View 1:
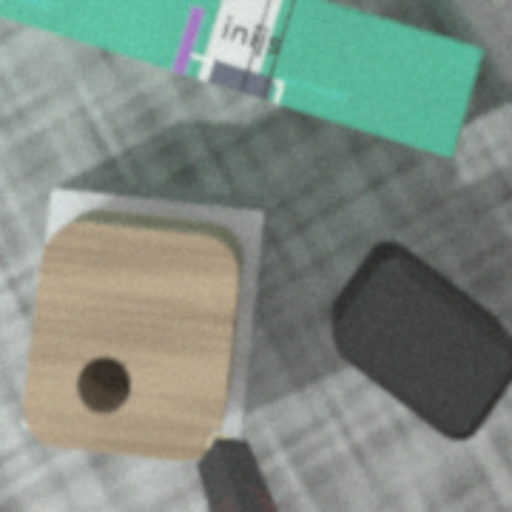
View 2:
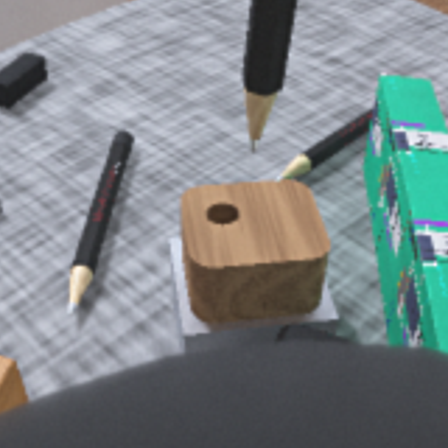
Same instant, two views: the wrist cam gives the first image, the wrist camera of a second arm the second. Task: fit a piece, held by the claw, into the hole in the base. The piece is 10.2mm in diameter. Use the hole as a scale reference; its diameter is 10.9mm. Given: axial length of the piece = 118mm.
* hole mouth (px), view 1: (104, 385)
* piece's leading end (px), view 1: (216, 433)
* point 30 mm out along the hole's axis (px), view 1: (81, 423)
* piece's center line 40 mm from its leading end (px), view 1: (240, 500)
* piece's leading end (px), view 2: (252, 152)
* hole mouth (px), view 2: (222, 213)
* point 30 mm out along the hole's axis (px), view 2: (224, 134)
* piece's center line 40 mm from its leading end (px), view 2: (270, 21)
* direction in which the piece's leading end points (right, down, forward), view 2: [-0.12, 0.47, 0.87]
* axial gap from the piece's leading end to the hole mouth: 40 mm
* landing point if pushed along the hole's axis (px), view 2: (246, 264)
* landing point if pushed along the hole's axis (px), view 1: (227, 381)

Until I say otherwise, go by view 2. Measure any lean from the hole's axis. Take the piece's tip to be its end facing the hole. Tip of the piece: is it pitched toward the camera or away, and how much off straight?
Away, 8°

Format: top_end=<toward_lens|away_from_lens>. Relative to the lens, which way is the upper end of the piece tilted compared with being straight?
top_end=toward_lens

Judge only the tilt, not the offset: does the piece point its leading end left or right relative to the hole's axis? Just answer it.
left

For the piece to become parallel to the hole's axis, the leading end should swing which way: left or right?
right

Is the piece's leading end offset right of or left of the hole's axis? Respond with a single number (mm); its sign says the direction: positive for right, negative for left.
8

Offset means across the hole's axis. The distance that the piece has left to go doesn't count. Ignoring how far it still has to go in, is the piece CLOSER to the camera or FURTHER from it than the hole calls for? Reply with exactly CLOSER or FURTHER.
CLOSER

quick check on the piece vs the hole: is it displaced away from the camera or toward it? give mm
toward the camera, 23 mm
